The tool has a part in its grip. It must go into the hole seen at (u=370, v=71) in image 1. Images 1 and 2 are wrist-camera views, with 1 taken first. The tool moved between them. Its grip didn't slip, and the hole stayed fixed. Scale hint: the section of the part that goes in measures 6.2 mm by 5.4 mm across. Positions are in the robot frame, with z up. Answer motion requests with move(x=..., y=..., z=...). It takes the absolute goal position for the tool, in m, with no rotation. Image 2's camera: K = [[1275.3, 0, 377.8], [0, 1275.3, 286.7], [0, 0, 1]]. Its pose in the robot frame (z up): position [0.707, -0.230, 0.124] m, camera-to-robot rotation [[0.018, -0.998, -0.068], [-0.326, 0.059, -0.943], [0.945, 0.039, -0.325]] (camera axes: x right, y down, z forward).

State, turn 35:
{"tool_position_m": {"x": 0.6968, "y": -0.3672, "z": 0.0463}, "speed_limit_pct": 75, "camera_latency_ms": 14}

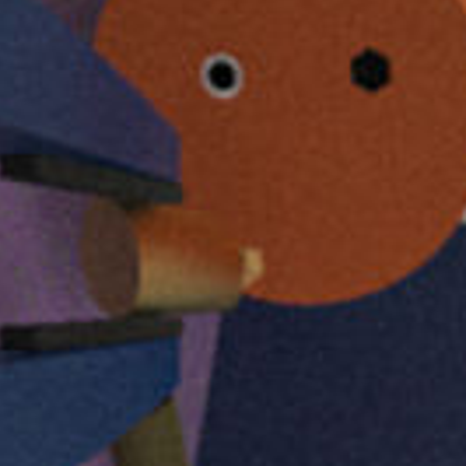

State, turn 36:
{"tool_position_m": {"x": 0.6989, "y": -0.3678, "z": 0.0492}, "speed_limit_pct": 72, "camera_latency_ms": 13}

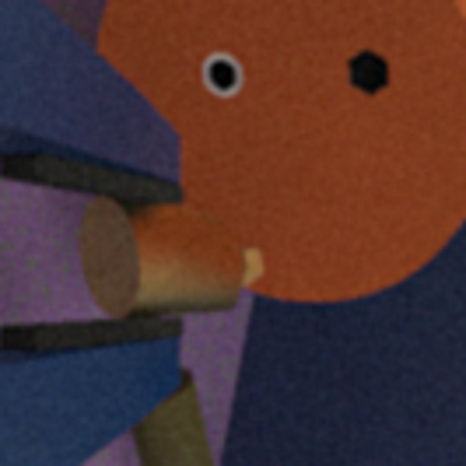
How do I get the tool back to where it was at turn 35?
move(x=0.6968, y=-0.3672, z=0.0463)

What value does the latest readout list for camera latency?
13 ms
